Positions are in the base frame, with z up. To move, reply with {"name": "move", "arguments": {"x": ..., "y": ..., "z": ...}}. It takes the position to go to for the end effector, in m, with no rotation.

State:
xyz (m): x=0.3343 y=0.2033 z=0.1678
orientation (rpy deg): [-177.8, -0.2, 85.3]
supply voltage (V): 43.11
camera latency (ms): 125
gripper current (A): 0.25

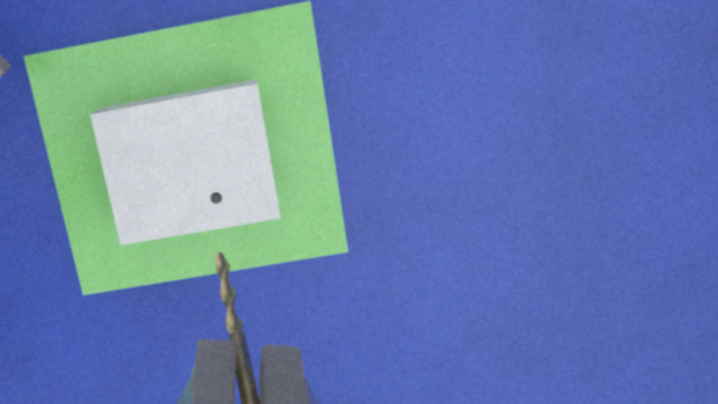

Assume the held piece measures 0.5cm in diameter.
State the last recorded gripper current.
0.25 A
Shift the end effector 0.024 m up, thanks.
{"name": "move", "arguments": {"x": 0.3343, "y": 0.2033, "z": 0.1918}}
